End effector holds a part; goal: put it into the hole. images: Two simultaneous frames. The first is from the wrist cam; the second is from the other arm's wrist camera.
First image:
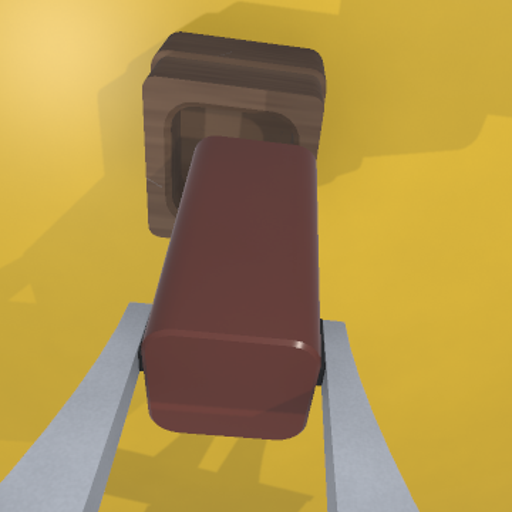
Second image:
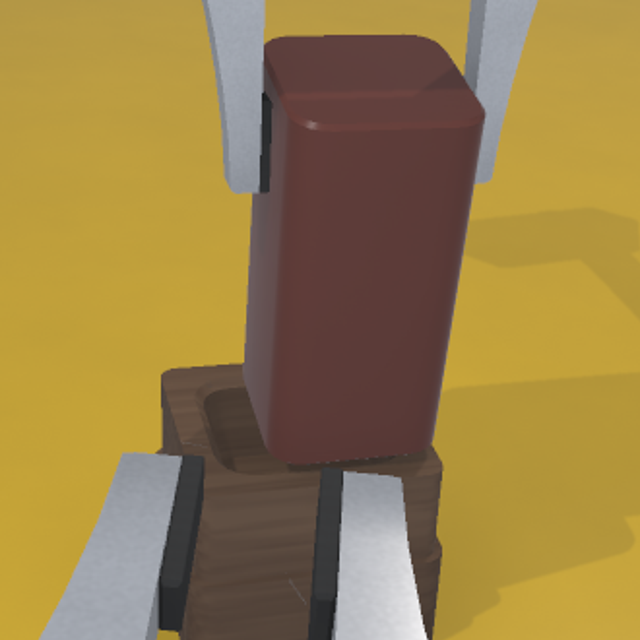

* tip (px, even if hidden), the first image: (253, 192)
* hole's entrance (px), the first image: (230, 172)
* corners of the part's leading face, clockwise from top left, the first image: (197, 134), (316, 148), (301, 241), (197, 230)
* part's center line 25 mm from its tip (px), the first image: (248, 237)
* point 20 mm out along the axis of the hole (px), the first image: (224, 199)
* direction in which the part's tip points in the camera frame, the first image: [0.01, -0.72, 0.70]
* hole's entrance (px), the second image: (297, 419)
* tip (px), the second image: (337, 407)
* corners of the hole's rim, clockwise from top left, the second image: (197, 383), (357, 371), (402, 456), (229, 473)
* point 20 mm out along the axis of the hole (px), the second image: (300, 345)
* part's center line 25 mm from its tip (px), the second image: (345, 321)
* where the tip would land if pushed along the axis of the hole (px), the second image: (335, 424)
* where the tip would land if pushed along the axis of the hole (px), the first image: (254, 186)

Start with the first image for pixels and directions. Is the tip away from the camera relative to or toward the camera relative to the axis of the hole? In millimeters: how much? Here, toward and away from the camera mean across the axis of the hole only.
3 mm away

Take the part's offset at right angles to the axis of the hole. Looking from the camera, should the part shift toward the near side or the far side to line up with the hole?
Near side

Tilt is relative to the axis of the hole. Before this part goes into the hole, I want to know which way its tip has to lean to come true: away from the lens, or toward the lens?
Away from the lens

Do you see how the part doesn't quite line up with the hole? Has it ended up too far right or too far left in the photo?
It's ended up too far right.

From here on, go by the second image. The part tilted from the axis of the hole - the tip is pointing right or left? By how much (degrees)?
2° left

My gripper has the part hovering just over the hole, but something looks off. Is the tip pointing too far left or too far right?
Too far left.
